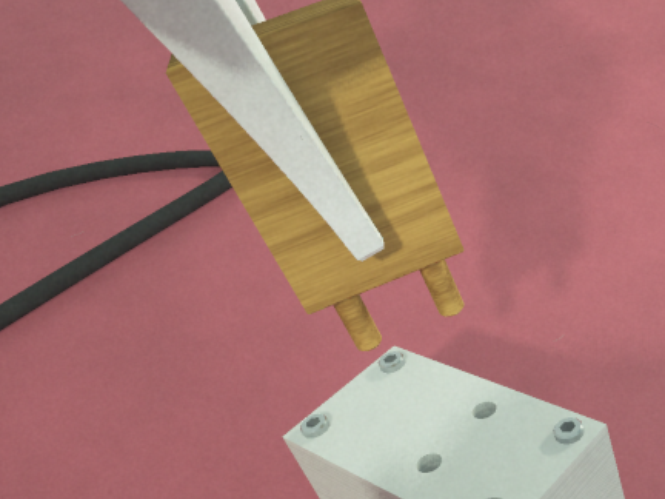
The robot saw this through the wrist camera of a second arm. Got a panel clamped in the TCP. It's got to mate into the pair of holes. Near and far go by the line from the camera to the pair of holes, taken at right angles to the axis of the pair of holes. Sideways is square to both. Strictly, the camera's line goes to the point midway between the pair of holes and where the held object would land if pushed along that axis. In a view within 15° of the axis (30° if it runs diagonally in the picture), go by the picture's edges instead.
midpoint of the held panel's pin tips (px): (411, 327)
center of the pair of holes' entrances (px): (457, 435)
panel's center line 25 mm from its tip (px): (357, 218)
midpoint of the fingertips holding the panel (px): (368, 234)
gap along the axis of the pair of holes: 24.7 mm
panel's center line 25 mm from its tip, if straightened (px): (366, 216)
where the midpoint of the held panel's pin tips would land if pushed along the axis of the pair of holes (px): (449, 417)

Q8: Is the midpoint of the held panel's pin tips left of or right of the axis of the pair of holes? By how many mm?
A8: 0.2 mm left

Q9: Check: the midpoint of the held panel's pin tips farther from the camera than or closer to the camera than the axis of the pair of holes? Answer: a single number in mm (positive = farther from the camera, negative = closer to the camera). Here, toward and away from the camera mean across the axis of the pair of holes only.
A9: 6.8

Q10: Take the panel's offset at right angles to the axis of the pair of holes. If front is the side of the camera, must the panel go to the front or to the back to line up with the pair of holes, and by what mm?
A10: To the front, 6.8 mm.

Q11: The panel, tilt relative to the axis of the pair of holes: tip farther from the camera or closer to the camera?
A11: closer

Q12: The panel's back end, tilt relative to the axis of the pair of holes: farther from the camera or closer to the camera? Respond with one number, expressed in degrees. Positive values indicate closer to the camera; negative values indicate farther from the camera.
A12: -2

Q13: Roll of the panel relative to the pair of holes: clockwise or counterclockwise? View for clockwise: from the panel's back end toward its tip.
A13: clockwise

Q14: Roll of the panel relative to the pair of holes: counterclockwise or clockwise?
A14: clockwise

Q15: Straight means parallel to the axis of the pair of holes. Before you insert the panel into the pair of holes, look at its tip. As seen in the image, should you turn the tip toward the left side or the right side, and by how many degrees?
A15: The left side, 3 degrees

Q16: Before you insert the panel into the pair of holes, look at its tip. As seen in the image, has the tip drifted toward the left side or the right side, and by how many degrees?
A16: The right side, 3 degrees
